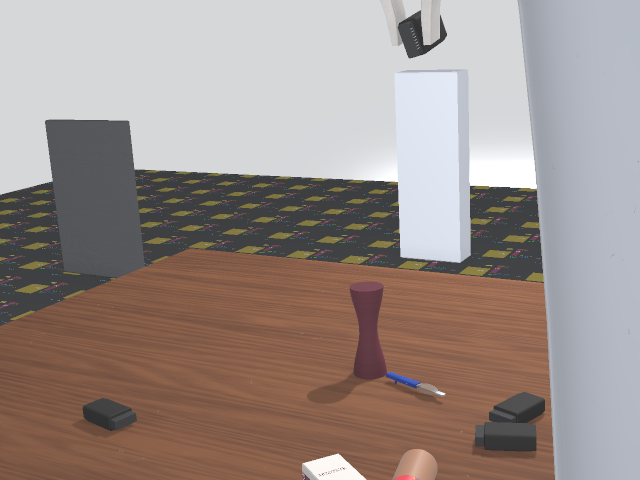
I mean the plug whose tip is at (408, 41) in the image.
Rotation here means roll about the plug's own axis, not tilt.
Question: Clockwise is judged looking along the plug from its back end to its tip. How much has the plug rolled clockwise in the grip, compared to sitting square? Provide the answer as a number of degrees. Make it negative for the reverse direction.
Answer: 15
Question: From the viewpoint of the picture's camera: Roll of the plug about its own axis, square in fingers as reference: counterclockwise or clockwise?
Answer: counterclockwise
